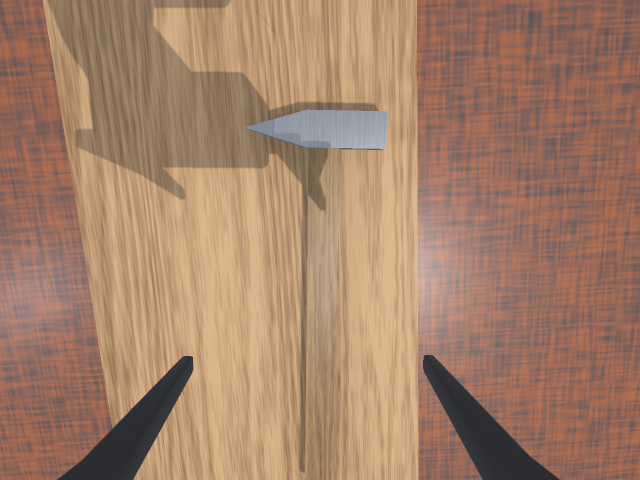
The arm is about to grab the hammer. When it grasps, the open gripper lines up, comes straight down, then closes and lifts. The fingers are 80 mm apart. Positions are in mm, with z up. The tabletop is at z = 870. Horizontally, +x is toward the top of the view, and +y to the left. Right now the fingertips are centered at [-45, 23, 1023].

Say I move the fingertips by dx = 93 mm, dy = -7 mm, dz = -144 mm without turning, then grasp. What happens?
A finger hits the hammer on the way in.

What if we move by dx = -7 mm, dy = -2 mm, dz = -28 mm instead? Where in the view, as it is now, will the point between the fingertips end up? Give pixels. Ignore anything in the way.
[314, 345]

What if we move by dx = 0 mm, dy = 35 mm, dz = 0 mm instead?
[209, 363]

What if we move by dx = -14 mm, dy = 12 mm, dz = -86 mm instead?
[287, 311]
